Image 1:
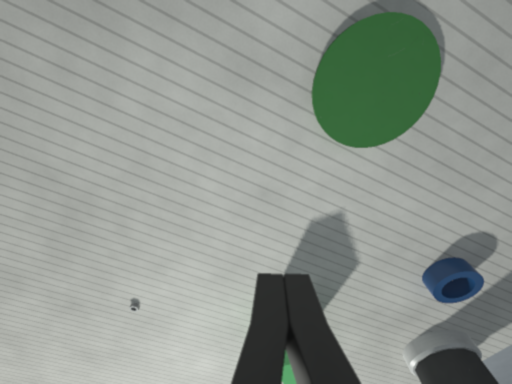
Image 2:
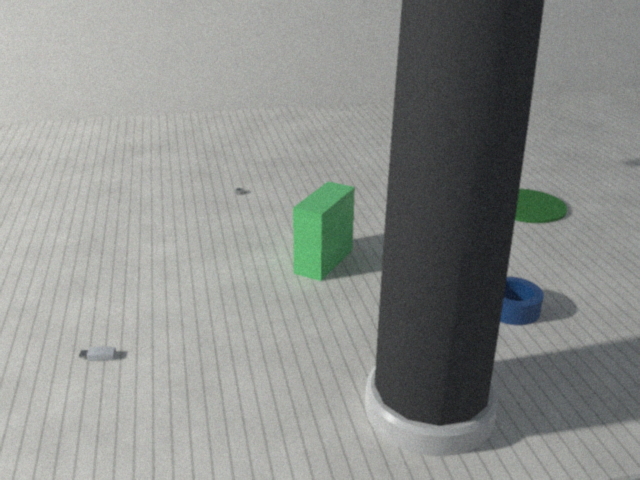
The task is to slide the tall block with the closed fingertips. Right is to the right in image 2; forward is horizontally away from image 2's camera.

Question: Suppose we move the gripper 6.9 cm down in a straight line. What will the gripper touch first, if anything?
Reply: Nothing
